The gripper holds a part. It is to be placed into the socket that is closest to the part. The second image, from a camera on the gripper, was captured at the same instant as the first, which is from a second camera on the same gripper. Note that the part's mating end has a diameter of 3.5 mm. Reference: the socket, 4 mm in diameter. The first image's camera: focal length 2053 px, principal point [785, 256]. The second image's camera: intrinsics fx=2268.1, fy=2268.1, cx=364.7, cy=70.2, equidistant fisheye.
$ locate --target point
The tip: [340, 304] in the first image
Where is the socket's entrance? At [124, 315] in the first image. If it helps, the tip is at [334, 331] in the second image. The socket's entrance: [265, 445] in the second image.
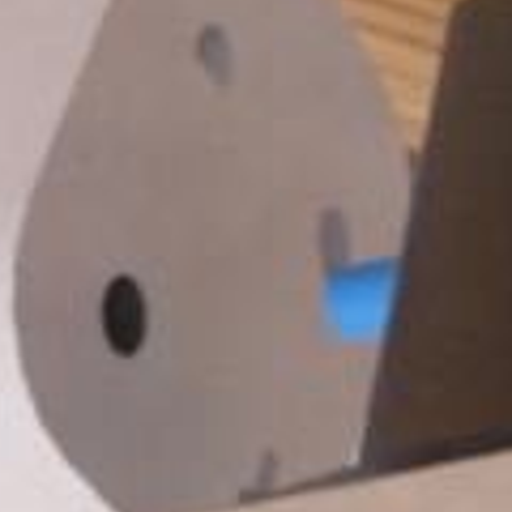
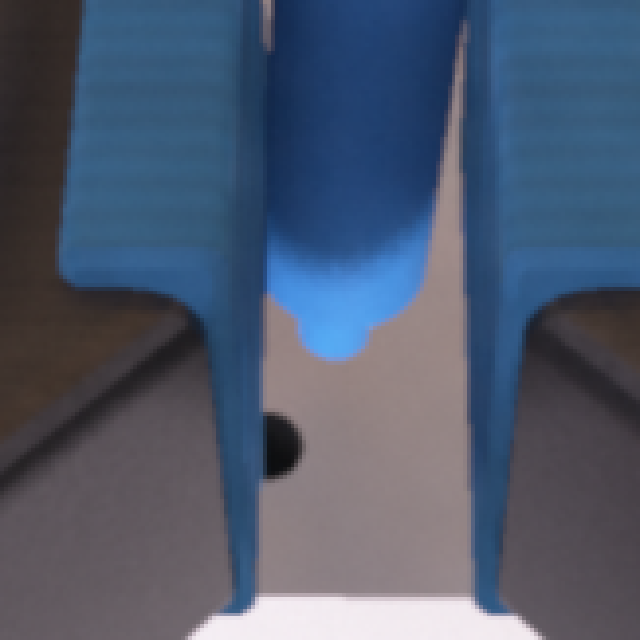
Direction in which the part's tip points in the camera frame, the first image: [-0.97, 0.19, 0.18]
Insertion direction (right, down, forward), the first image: [-0.97, 0.06, 0.24]
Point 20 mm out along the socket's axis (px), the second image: [292, 264]
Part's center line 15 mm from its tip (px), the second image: [354, 138]
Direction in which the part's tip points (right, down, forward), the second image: [-0.07, 0.66, 0.75]
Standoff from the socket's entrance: 9.6 mm
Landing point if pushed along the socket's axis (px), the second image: [318, 413]
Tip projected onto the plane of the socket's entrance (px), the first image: [163, 315]
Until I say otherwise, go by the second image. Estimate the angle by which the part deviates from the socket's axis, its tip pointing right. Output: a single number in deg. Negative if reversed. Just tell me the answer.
2.5
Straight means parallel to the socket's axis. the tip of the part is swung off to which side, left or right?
right
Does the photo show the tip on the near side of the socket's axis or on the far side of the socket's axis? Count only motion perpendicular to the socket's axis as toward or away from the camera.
Far side
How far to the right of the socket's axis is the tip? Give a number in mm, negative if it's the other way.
2.5
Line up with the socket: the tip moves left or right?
Left
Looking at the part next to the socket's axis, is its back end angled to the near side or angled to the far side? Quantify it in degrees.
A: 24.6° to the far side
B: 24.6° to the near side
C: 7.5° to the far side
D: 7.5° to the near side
C
